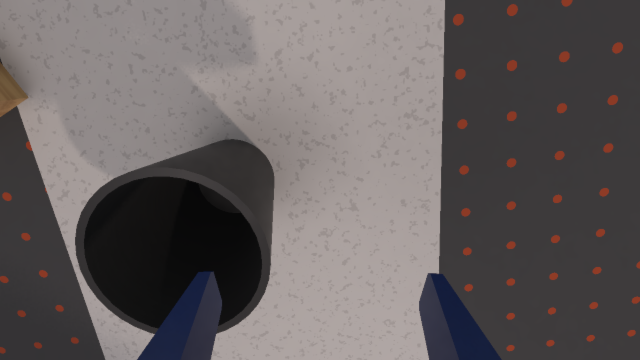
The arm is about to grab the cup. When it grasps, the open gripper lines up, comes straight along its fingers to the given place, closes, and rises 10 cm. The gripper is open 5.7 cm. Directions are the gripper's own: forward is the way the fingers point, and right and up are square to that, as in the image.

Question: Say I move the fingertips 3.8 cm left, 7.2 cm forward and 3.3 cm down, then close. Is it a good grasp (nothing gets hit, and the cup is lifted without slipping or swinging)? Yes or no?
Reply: Yes

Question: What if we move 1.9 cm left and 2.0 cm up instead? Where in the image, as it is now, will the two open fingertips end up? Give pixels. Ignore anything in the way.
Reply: (125, 237) and (359, 239)

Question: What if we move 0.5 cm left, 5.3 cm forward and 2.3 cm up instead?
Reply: (227, 120) and (388, 121)

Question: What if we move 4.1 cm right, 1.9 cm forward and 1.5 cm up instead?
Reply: (362, 202) and (558, 203)
